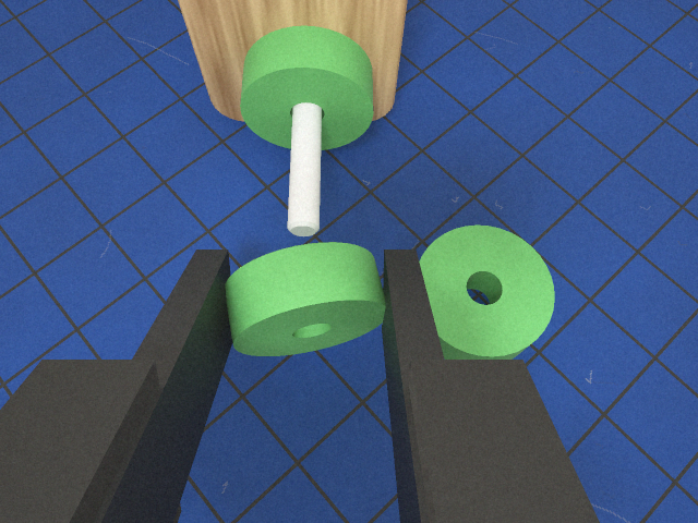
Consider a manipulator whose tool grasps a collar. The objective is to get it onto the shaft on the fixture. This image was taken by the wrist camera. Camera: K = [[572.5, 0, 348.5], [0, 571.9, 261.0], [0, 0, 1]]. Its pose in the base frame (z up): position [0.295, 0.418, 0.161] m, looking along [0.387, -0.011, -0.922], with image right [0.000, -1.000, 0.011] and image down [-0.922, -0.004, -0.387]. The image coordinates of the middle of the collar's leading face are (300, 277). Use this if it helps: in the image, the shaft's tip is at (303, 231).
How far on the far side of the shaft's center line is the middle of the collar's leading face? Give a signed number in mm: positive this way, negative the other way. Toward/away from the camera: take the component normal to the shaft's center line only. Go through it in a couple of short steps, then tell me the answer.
Leading end at (300, 277), shaft at (303, 231)
Gap along the axis ≈ 13.5 mm
Pushed straight on, it lands at (302, 229)
Its miss has a component of 2.2 px towards the camera
Scale that way ≈ 1.66 px/mm
Offset = 2.2 / 1.66 = 1.3 mm
=> -1.3
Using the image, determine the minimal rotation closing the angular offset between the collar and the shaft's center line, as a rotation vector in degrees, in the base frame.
[0, 0, -13]
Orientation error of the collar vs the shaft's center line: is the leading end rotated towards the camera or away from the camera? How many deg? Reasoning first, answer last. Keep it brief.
If it were straight, the collar would be seen about 69° from end-on
It's seen about 68° from end-on
Its tail end leans 69 - 68 = 1° towards the camera, so its leading end points away from the camera
=> 1 degree away
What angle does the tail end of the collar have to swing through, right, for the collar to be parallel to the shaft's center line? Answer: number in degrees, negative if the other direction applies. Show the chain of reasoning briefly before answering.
Leading end at (300, 277)
10 mm back along its center line: (308, 313)
If it were straight, that would be at (299, 314)
The difference has a component of 9.2 px right
At about 4.08 px/mm, that's 9.2 / 4.08 = 2.3 mm
Its tail end leans asin(2.3 / 10) = 13° that way, so its leading end points left
=> -13
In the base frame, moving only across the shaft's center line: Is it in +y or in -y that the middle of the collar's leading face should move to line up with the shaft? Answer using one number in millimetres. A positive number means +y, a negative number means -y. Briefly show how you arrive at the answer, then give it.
Move right ≈ 0.2 mm, along [0.00, -1.00, -0.08]
Move away from the camera ≈ 1.3 mm, along [0.00, 0.08, -1.00]
y: 0.2 × -1.0 + 1.3 × 0.08 = -0.1 mm
=> -0.1
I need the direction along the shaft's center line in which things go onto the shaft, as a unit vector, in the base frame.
[1.00, 0.00, 0.00]
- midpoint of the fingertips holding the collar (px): (307, 289)
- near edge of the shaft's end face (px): (303, 225)
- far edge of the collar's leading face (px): (300, 302)
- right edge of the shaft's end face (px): (315, 231)
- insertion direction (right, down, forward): [0.00, -0.92, 0.39]
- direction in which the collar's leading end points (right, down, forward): [-0.23, -0.90, 0.38]
